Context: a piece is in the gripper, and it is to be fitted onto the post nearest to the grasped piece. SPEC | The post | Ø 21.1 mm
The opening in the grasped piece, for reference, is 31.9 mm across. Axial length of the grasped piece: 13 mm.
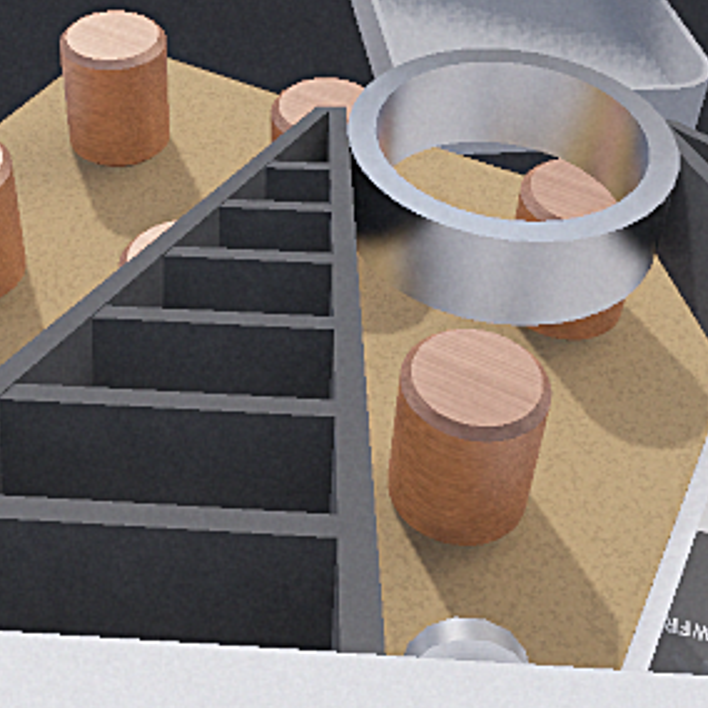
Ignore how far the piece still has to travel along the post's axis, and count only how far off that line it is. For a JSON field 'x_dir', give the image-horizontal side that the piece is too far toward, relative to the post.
left
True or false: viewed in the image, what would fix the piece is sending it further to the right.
True
